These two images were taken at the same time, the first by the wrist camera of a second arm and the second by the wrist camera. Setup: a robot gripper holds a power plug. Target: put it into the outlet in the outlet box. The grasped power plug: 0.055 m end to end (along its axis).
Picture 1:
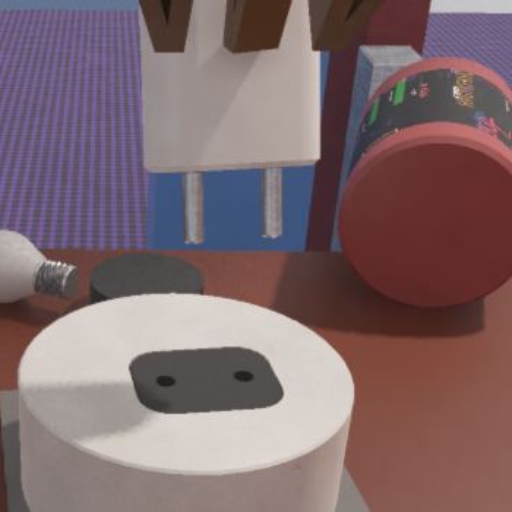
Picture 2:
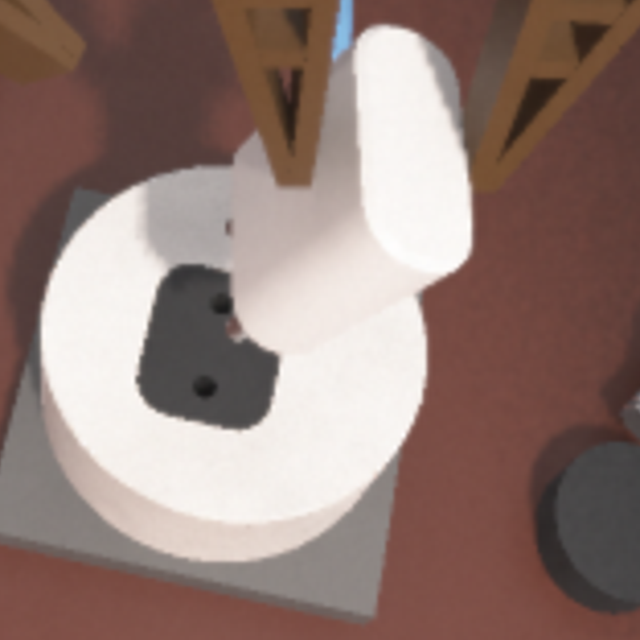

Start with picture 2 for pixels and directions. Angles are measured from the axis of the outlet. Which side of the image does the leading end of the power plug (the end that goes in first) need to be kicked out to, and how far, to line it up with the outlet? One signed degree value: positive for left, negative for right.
-20°

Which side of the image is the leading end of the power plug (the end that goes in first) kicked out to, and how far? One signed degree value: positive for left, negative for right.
20°

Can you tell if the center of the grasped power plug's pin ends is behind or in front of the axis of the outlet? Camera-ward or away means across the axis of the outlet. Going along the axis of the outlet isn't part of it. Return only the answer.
In front

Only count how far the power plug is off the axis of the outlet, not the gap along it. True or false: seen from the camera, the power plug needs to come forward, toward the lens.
False

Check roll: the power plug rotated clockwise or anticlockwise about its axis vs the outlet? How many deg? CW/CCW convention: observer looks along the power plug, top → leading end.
12° anticlockwise

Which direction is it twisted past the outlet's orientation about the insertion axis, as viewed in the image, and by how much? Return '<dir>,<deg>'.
counterclockwise,12
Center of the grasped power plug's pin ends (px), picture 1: [233, 239]
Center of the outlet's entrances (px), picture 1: [204, 378]
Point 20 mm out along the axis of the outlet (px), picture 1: [210, 305]
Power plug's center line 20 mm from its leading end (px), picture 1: [232, 147]
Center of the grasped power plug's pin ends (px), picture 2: [234, 279]
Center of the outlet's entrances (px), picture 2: [213, 344]
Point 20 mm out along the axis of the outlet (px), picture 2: [227, 301]
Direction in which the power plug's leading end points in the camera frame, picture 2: [-0.44, 0.18, 0.88]
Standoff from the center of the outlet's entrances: 36.3 mm
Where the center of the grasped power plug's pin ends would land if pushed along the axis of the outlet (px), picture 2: [209, 361]
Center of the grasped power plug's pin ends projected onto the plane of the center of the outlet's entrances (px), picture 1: [221, 378]
